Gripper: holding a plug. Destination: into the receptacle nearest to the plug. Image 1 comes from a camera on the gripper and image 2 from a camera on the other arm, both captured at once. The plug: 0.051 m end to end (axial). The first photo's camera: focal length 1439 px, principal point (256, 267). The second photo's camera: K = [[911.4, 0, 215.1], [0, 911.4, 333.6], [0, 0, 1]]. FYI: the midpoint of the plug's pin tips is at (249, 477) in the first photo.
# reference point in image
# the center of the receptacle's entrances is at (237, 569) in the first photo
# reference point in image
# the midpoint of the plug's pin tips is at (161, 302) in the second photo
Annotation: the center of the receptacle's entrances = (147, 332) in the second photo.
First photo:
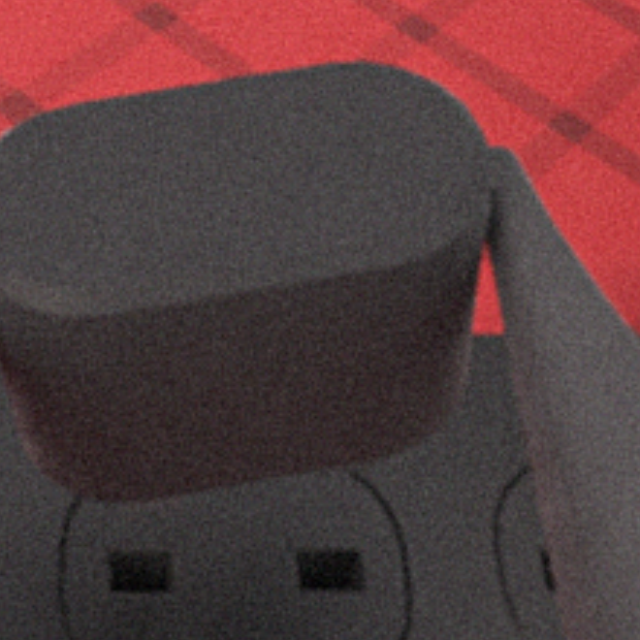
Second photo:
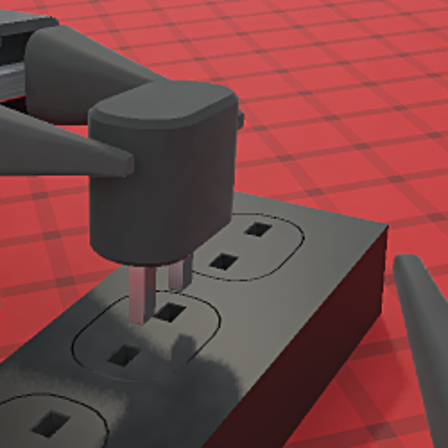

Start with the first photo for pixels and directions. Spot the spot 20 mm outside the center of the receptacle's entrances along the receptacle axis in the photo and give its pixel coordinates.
(259, 481)
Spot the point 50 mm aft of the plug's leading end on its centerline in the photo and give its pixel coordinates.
(226, 178)
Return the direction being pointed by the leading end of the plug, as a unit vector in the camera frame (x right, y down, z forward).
[0.04, 0.63, 0.78]
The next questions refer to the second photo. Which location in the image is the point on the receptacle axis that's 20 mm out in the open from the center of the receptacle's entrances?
(141, 267)
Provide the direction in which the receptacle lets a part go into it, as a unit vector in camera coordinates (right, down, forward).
[0.03, 0.82, 0.57]
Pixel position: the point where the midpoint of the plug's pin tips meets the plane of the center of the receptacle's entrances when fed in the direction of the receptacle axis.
(164, 339)
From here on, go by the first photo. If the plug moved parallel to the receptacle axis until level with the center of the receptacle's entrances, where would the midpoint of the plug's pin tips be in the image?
(237, 526)
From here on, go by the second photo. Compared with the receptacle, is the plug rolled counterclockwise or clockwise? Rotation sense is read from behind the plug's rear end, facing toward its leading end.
counterclockwise
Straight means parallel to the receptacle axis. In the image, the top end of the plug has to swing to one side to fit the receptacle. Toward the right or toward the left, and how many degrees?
Toward the left, 5.8°
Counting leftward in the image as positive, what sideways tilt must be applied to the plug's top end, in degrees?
5.8°
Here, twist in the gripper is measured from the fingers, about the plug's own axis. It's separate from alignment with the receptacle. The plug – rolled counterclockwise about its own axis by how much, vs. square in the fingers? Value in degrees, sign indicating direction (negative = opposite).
6.7
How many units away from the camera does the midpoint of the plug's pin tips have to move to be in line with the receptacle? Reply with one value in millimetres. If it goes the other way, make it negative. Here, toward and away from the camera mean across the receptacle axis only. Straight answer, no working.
3.7
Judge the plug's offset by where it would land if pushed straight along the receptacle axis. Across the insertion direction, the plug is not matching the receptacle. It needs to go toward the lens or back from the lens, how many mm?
Back from the lens, 3.7 mm.
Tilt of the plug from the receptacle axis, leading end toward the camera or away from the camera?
toward
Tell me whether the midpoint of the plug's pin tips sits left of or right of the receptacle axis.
right
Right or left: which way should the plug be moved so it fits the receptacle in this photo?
left
